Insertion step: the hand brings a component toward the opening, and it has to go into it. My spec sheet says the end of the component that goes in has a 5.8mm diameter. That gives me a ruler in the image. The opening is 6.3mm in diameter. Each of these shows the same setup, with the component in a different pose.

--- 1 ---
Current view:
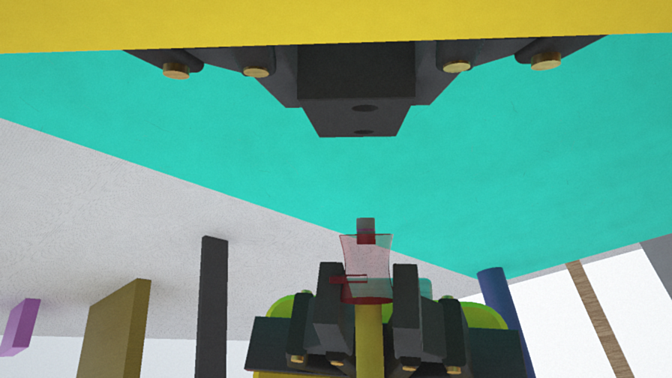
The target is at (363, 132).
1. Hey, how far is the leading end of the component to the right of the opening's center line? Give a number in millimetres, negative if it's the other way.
+0.3
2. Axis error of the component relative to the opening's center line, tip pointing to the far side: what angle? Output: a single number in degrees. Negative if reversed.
+5.6
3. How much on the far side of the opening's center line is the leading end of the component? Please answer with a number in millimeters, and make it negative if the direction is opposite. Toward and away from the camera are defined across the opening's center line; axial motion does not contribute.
+3.1
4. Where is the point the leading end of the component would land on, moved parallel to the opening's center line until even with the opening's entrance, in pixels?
(365, 134)
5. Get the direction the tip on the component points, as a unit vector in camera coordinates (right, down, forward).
[-0.02, -0.99, 0.16]

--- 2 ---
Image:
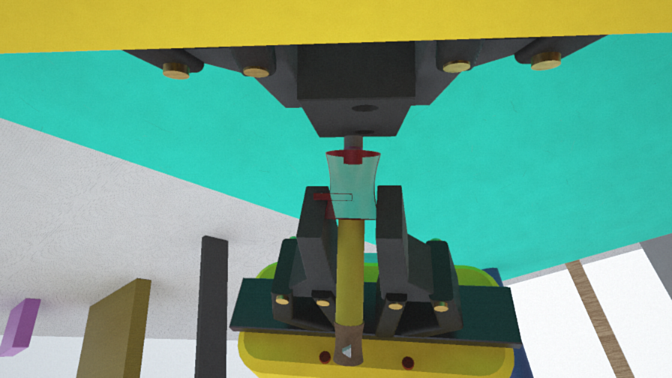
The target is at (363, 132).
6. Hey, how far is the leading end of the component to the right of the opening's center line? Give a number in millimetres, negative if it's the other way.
-3.2
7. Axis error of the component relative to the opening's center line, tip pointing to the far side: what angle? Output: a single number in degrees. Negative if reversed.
-0.2
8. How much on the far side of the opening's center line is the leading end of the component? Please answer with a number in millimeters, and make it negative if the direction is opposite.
-1.6
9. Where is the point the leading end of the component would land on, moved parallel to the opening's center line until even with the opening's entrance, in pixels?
(353, 131)
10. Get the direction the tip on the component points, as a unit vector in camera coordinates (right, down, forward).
[0.03, -1.00, 0.05]

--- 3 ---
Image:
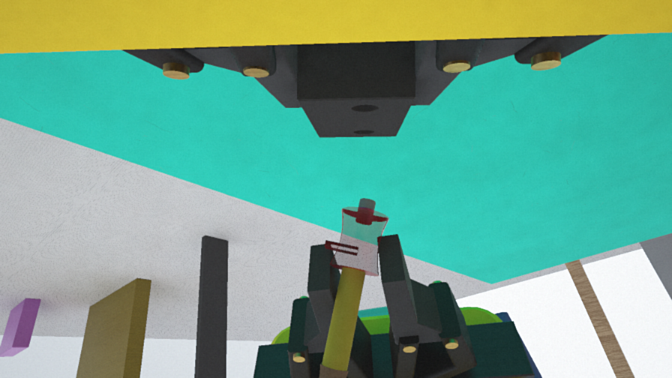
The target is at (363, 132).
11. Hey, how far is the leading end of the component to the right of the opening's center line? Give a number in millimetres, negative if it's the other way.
+1.2
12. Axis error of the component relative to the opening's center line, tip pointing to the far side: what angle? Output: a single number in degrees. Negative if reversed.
+15.6
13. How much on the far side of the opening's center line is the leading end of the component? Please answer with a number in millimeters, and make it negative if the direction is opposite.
+19.4
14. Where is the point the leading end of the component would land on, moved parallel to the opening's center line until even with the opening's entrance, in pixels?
(367, 143)
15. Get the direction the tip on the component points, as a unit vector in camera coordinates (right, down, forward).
[0.22, -0.93, 0.30]

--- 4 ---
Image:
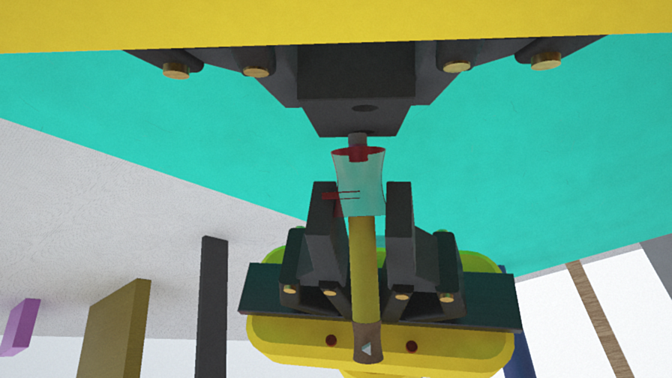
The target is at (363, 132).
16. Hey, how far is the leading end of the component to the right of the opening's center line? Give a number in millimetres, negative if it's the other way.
-2.0
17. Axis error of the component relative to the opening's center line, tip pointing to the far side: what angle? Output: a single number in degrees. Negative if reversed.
+0.8
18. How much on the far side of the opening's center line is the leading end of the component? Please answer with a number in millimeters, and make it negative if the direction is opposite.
-1.0
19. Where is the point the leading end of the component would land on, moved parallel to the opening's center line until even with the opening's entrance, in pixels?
(357, 131)
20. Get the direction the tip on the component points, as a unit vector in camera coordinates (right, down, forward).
[-0.04, -1.00, 0.07]

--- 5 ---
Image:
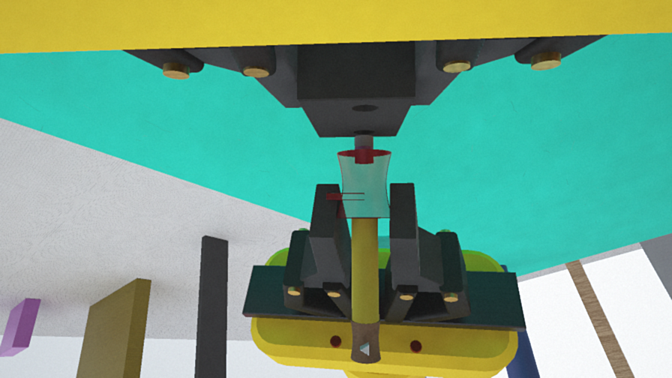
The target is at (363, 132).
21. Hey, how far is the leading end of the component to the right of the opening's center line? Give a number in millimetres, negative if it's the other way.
0.0
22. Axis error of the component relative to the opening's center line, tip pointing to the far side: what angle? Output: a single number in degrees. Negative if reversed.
0.0
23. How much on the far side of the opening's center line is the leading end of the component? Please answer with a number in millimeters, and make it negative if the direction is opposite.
0.0
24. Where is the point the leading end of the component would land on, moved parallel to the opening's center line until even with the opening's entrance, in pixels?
(363, 132)
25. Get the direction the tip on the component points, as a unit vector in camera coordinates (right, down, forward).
[0.00, -1.00, 0.06]
